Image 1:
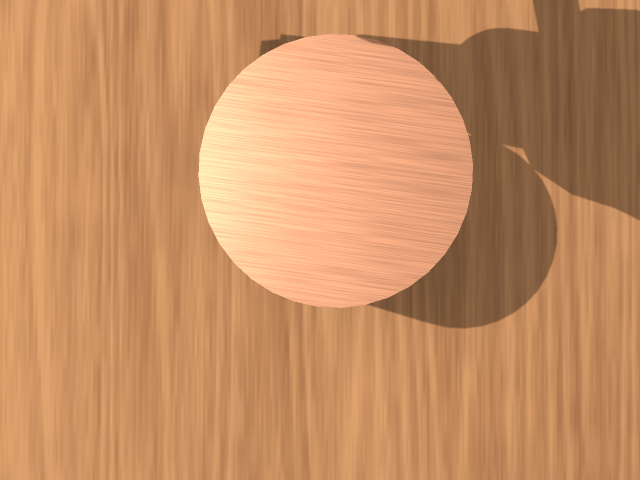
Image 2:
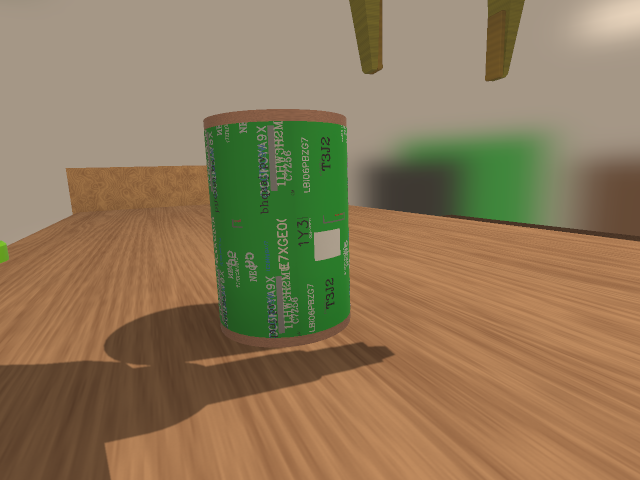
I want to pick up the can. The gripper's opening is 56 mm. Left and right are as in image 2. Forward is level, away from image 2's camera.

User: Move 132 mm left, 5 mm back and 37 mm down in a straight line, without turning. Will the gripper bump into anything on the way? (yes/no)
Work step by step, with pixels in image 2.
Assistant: Path of the gripper's tip: (438, 75) to (127, 176)
Height above the table: 120 mm to 84 mm
After 79 mm, a finger hits the can at (319, 110).
Answer: yes
